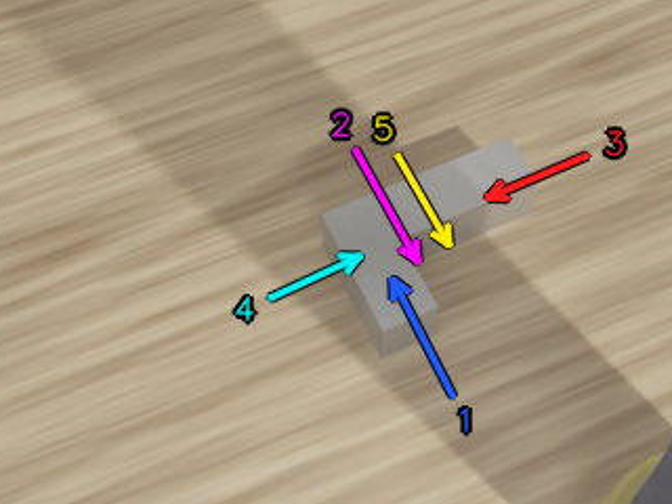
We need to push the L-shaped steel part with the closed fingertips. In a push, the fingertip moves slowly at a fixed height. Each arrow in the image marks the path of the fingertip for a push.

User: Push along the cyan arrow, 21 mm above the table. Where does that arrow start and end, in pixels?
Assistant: From (271, 297) to (359, 256)

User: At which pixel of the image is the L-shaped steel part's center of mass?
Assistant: (417, 237)

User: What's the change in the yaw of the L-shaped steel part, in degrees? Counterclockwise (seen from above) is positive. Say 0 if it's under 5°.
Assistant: 0
